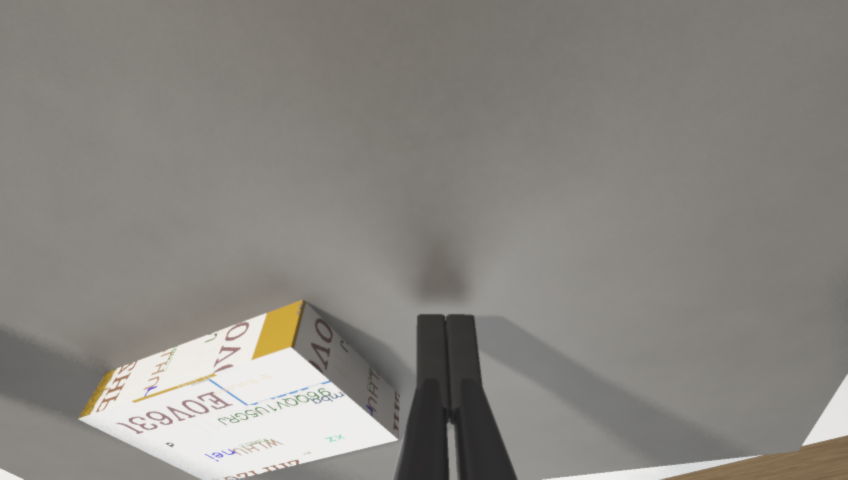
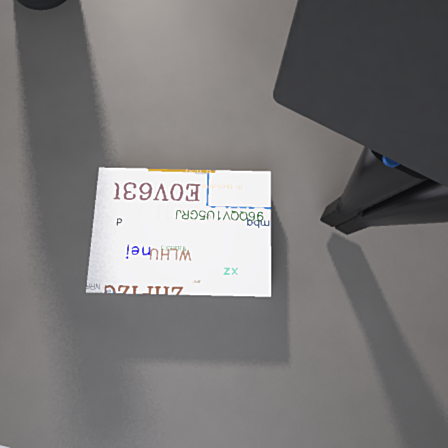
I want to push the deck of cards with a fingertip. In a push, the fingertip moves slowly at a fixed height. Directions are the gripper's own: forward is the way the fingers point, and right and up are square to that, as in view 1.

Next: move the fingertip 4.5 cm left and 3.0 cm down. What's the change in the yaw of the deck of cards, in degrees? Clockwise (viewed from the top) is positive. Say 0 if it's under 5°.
0

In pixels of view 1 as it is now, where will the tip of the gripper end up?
(321, 374)

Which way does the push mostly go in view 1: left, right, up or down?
left

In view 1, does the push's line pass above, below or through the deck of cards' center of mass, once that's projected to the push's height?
Through it
